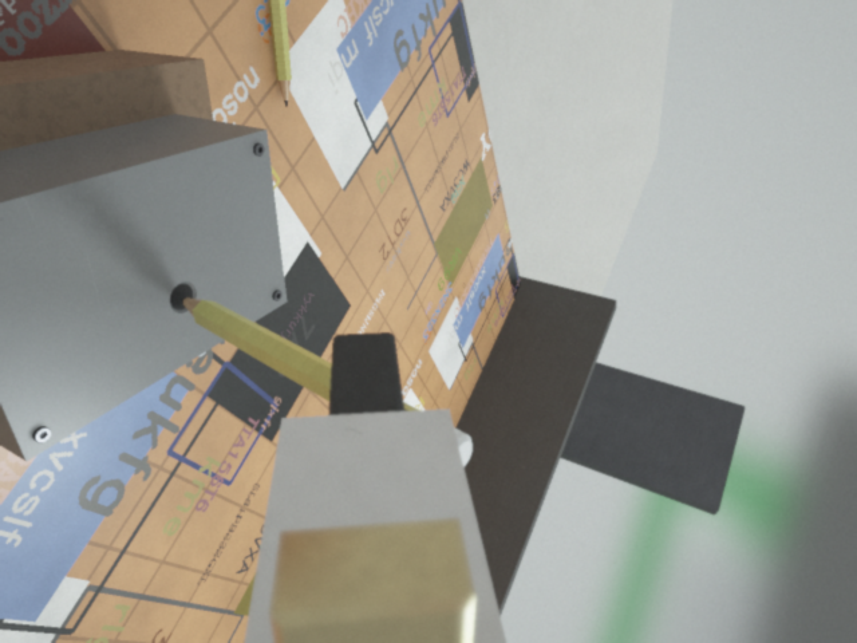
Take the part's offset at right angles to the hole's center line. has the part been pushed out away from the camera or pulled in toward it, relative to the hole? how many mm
pulled in toward the camera, 0.8 mm
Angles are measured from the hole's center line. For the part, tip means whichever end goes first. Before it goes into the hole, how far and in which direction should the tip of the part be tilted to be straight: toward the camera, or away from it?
11° toward the camera
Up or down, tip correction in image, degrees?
Down 6°
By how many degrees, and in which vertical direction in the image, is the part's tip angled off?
6° up
